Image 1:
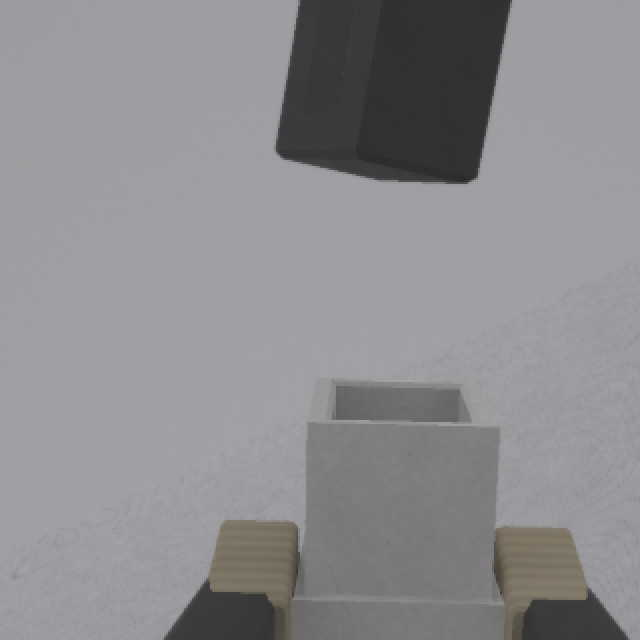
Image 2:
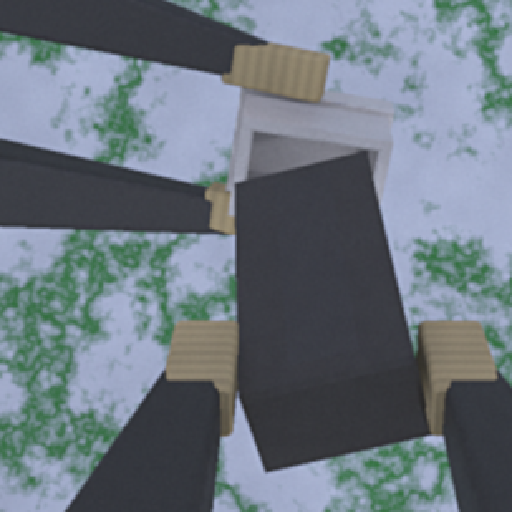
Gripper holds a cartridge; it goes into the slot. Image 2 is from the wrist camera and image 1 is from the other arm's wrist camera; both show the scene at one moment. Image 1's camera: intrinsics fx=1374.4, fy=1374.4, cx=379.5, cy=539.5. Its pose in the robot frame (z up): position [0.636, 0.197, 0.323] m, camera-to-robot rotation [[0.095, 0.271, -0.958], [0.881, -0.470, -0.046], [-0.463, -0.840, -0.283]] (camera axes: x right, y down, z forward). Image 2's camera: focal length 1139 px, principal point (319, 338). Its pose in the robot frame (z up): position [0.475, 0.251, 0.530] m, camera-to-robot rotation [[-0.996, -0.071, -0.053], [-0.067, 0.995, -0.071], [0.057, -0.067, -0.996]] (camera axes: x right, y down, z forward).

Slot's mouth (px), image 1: (400, 400)
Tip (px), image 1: (369, 171)
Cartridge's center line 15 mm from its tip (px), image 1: (393, 40)
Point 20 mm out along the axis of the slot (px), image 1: (405, 237)
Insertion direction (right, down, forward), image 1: [-0.03, 0.96, 0.27]
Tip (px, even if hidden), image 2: (309, 199)
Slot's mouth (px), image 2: (309, 179)
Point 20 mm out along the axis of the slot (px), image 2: (310, 209)
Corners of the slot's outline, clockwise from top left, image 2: (253, 131), (378, 152), (364, 225), (241, 205)
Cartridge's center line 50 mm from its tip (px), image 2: (329, 350)
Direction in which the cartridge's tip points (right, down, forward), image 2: [-0.07, -0.57, 0.82]
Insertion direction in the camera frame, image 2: [-0.02, -0.43, 0.90]
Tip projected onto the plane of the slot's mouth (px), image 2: (308, 158)
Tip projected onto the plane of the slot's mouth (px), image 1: (364, 400)
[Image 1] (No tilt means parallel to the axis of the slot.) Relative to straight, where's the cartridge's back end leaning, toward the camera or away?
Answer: It's leaning away from the camera.
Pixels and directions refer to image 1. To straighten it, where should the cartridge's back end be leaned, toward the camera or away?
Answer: It should be leaned toward the camera.
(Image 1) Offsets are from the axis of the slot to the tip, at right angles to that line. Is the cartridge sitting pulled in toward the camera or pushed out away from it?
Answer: Pulled in toward the camera, 1 mm.
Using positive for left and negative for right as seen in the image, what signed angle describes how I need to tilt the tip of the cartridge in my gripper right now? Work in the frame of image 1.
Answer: -9°
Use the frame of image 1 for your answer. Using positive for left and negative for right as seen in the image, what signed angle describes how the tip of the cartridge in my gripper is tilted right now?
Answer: 9°
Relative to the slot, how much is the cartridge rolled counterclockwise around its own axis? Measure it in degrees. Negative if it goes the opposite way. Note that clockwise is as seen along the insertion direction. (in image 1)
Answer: 24
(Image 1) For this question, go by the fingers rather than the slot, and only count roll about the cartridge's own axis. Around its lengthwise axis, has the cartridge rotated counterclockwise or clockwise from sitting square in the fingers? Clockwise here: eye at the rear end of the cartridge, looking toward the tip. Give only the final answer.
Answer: Counterclockwise
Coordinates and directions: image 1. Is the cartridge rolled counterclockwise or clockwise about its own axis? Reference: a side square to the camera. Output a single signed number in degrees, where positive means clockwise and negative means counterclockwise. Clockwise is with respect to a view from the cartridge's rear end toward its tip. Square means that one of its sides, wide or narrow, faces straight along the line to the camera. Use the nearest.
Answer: -24
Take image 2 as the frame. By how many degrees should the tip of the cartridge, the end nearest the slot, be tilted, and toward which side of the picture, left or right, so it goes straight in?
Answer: 3° to the right
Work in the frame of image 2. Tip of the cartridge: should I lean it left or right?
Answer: Right.
